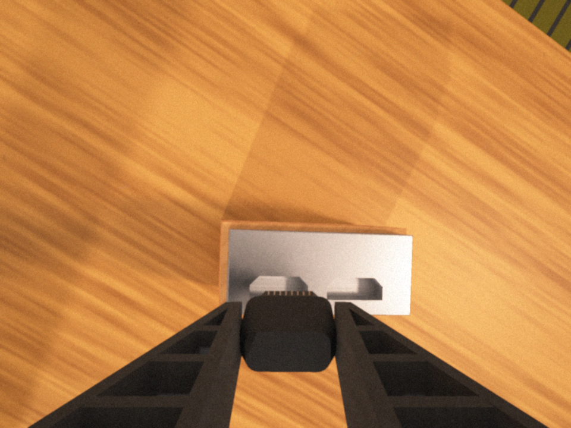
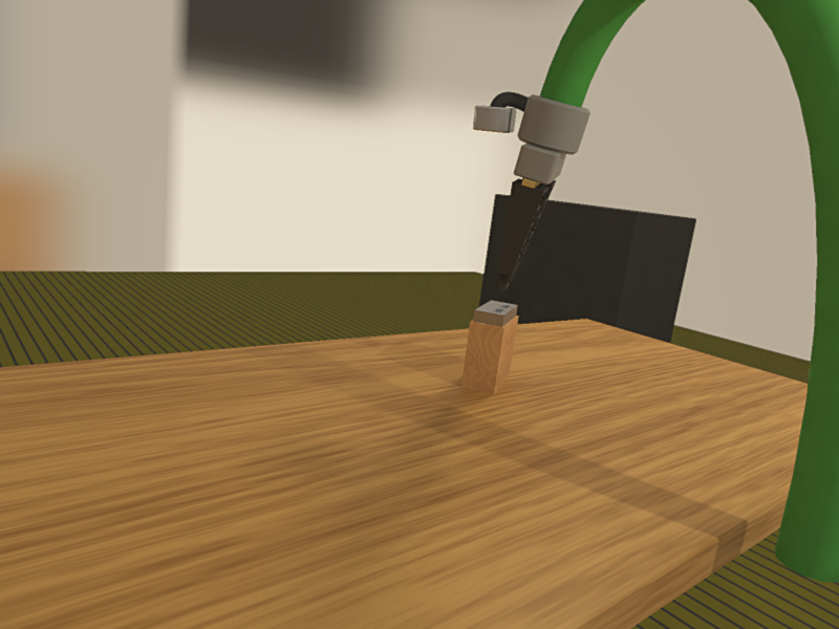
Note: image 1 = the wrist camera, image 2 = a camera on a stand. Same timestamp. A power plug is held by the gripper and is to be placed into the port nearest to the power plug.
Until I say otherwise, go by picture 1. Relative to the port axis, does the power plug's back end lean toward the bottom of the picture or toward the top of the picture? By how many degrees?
Down, 12°
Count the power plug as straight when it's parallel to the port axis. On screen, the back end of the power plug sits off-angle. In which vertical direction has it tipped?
Down
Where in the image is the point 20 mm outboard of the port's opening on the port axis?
[286, 296]
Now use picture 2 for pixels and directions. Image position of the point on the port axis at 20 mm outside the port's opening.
[501, 292]
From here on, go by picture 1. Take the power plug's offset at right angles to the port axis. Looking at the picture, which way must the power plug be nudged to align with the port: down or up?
Up
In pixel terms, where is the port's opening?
[279, 287]
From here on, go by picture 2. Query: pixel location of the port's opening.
[498, 310]
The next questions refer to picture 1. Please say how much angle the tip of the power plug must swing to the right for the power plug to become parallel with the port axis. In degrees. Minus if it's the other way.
-9
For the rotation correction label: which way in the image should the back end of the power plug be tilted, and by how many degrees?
Right, 9°
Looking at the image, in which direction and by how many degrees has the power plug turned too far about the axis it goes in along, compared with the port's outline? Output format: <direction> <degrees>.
counterclockwise 3
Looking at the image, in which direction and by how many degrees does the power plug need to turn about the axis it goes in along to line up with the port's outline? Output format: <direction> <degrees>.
clockwise 3
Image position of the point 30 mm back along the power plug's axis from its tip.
[287, 345]
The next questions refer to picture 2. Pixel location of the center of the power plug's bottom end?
[502, 287]
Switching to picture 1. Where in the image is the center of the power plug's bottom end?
[289, 302]
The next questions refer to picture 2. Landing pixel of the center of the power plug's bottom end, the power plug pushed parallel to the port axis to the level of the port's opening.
[499, 310]
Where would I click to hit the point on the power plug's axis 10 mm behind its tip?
[505, 279]
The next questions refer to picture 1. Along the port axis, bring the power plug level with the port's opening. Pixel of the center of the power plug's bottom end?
[278, 290]
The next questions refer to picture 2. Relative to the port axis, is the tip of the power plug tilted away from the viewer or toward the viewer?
Away
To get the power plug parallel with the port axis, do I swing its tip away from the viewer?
No
